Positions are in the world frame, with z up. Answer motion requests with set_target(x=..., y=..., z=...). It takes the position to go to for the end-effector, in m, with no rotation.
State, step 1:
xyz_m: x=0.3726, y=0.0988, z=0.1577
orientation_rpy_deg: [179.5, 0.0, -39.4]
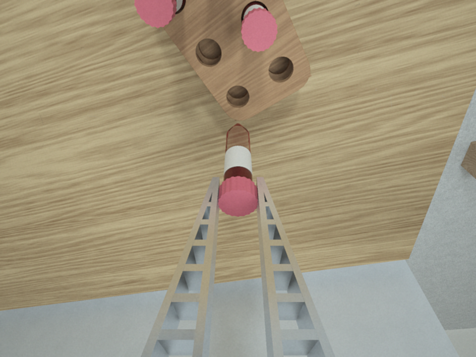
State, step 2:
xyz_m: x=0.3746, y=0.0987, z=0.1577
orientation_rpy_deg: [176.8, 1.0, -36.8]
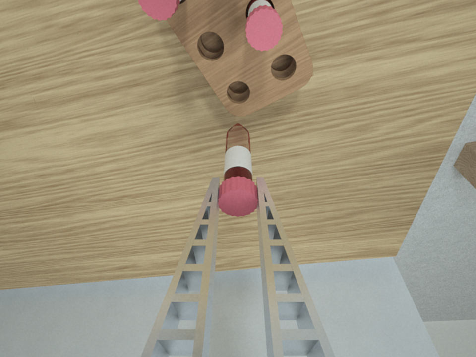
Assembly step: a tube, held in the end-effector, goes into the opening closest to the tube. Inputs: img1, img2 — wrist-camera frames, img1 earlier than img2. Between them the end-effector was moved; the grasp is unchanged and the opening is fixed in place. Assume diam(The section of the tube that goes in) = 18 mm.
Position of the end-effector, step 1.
x=0.3726, y=0.0988, z=0.1577

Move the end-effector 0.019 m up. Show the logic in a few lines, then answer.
Now at x=0.3746, y=0.0987, z=0.1577
Move by x=0.0000, y=0.0000, z=0.0190
x: 0.3746 + 0.0000 = 0.3746
y: 0.0987 + 0.0000 = 0.0987
z: 0.1577 + 0.0190 = 0.1767
Answer: set_target(x=0.3746, y=0.0987, z=0.1767)
